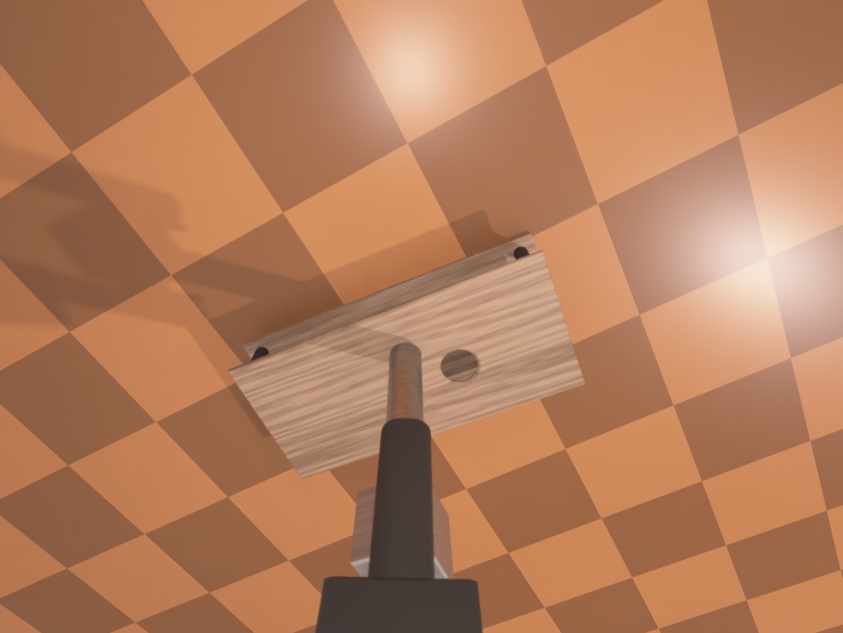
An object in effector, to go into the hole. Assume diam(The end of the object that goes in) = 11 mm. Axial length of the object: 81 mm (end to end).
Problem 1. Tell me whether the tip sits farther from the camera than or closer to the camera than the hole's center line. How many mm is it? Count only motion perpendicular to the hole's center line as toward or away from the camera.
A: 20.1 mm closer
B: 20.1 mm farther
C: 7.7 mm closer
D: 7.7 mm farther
C
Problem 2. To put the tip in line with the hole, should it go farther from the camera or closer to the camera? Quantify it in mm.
Farther, 7.7 mm
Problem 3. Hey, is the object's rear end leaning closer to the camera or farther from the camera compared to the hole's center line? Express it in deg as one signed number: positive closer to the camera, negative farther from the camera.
-4
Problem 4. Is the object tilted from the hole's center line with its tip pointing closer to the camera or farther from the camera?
Closer
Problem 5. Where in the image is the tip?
(405, 355)
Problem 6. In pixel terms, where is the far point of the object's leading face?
(407, 368)
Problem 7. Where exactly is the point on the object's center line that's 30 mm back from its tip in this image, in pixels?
(405, 414)
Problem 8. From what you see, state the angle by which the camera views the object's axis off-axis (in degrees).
35°
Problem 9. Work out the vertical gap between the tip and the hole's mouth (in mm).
1.9 mm
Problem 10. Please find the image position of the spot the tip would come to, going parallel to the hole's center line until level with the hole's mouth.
(405, 352)
